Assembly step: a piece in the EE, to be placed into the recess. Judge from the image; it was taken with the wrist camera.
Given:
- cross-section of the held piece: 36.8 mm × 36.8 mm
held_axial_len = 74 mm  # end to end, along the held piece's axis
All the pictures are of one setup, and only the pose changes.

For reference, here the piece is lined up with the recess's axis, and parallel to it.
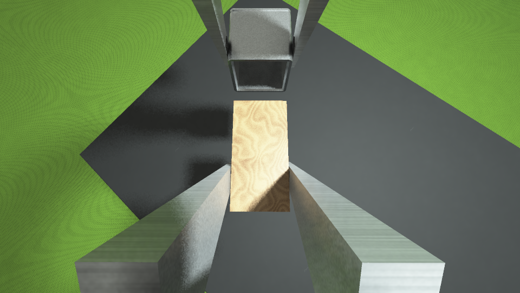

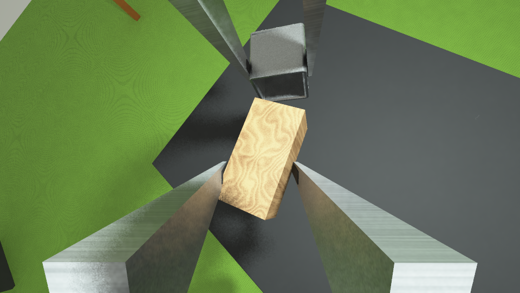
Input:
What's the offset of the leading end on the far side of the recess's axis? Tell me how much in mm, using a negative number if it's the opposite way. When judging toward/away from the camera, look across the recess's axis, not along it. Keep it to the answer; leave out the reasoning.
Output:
-21.3
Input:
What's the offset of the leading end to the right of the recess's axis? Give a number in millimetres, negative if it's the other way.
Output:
0.8
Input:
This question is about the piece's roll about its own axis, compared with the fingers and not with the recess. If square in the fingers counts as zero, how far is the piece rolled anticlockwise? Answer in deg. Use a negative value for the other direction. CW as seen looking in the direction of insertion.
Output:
15
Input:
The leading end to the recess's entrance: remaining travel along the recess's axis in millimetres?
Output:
32.9 mm

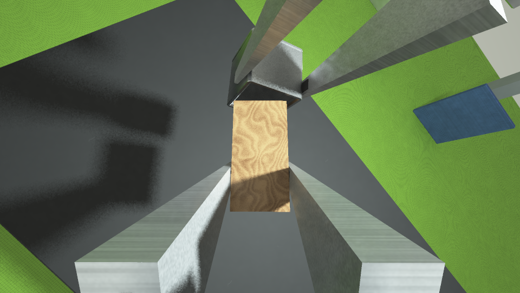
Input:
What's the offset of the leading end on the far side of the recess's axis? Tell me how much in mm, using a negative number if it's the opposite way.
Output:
-5.2
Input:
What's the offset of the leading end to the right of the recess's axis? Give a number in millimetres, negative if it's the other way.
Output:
-1.4
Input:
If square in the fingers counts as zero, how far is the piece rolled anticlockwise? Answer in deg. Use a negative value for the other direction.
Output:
0
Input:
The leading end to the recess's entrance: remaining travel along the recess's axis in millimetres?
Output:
10.3 mm

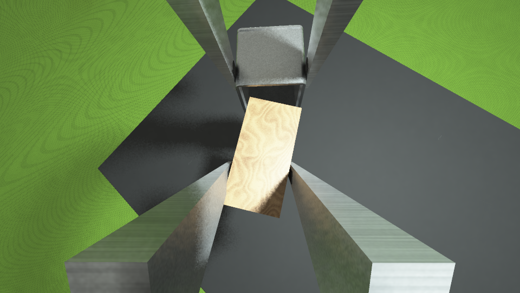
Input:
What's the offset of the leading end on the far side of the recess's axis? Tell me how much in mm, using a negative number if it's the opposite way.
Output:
6.7
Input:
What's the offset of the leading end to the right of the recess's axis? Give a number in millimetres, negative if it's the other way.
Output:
2.2
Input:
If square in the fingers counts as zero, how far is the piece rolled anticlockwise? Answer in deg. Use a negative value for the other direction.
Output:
0
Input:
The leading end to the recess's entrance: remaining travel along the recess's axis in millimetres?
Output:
6.9 mm

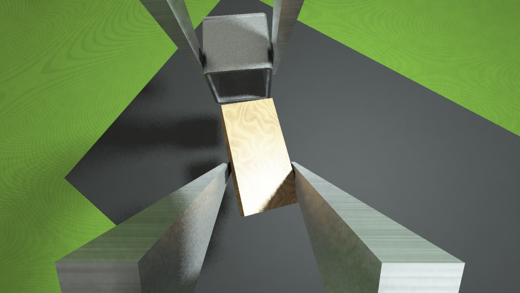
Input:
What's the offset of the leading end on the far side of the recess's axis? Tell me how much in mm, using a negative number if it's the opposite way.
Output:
7.1
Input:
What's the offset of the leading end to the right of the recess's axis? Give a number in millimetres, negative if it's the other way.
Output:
1.5
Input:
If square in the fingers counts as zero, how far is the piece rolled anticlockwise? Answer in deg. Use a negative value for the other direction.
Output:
-9
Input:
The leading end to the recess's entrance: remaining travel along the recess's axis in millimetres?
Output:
17.6 mm

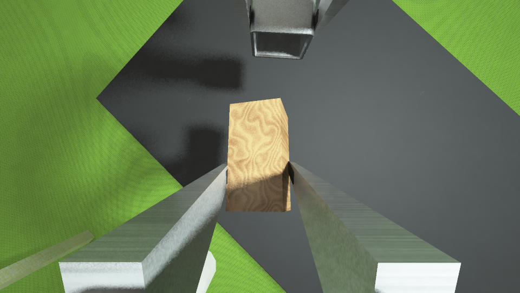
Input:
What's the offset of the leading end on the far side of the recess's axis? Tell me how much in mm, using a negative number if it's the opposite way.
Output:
-12.1
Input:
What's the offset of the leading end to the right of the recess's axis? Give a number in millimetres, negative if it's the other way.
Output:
-11.7
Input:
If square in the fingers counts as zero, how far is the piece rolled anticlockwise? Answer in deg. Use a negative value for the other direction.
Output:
15
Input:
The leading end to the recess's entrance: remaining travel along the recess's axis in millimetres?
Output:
56.0 mm

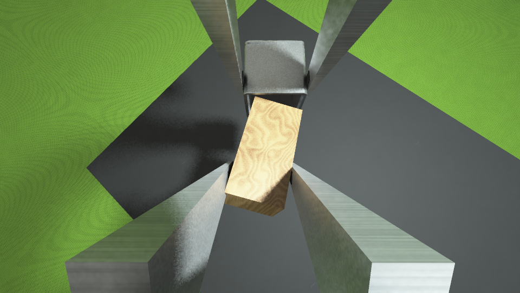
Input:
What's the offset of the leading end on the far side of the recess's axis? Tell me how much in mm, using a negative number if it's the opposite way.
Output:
0.4
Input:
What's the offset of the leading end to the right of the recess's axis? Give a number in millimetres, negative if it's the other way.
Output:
0.0
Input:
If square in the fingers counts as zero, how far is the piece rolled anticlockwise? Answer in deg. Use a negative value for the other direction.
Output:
-9
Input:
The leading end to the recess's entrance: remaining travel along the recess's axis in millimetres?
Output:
8.1 mm

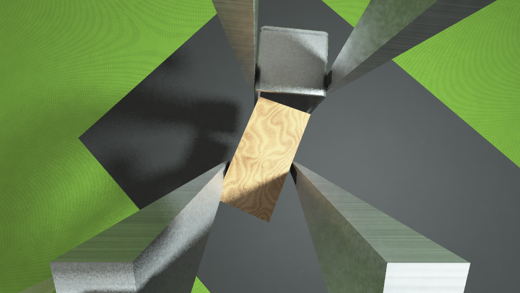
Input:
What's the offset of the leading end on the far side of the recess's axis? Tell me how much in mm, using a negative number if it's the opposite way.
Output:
3.0
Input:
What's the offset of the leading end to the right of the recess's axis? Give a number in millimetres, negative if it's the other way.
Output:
-0.6
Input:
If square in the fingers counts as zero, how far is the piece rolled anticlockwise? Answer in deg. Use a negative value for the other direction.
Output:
6
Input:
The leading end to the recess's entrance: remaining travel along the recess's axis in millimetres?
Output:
6.4 mm
